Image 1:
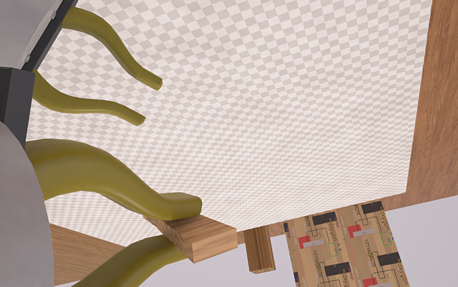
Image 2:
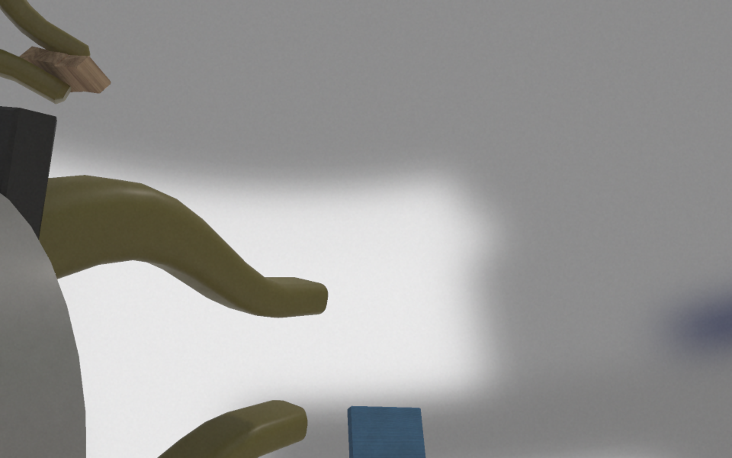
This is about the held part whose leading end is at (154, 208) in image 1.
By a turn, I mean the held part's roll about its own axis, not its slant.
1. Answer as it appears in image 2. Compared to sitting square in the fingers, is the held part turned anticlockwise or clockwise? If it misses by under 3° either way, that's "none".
clockwise
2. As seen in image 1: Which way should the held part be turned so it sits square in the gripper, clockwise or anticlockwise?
clockwise
